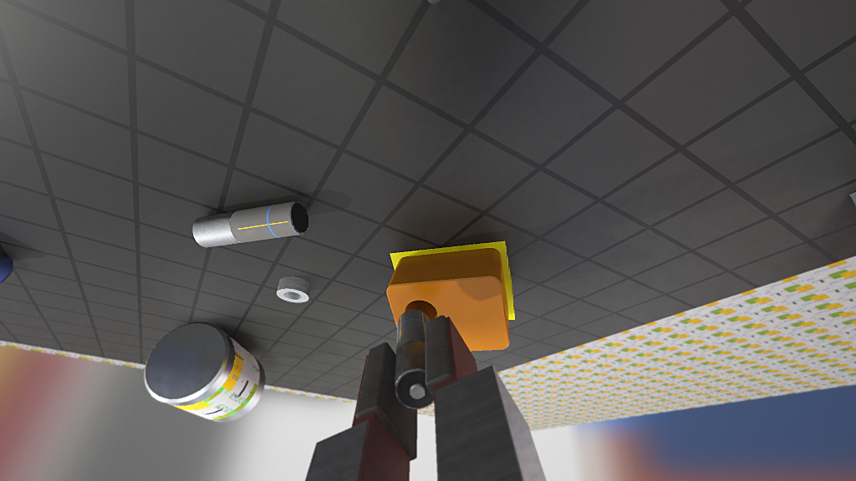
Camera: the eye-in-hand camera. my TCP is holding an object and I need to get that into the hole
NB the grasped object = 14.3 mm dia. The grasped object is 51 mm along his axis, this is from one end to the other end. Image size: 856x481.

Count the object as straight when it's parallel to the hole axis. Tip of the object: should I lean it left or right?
Right.

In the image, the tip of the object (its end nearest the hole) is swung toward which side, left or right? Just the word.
left

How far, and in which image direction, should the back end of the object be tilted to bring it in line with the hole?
8° to the left

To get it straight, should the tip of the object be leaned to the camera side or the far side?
Lean it 19° to the camera side.

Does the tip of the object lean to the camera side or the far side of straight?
It leans to the far side, by 19°.

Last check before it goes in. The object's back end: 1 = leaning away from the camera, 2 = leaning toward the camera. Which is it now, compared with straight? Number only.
2

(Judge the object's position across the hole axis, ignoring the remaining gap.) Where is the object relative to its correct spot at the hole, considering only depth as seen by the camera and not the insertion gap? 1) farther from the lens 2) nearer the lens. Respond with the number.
2

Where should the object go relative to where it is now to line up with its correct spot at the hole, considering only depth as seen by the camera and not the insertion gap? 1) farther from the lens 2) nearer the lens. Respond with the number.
1

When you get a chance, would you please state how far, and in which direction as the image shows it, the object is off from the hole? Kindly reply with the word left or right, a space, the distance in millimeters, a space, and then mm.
left 2 mm
